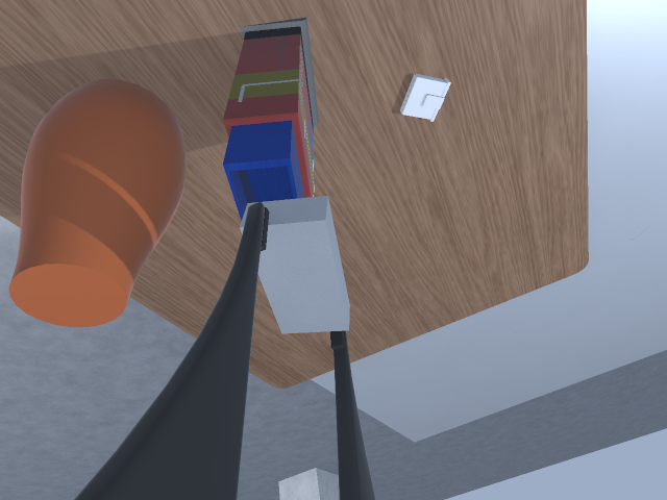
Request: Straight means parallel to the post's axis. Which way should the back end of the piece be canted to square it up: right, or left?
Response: It should be canted right.

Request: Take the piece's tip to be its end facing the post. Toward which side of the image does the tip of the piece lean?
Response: Right

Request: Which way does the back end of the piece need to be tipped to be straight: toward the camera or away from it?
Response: The back end needs to be tipped away from the camera.

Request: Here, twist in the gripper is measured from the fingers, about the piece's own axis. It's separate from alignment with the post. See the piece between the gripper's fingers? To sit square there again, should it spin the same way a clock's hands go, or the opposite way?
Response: It should spin the opposite way to a clock's hands, by 13.8°.

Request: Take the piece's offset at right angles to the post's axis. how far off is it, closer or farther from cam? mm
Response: farther, 2 mm

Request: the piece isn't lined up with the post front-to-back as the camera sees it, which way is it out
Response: back, away from the camera

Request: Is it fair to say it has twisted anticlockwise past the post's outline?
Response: Yes

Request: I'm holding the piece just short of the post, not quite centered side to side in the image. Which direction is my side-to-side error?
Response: Rightward.

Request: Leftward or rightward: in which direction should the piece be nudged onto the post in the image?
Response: Leftward

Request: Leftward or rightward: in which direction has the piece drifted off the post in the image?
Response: Rightward
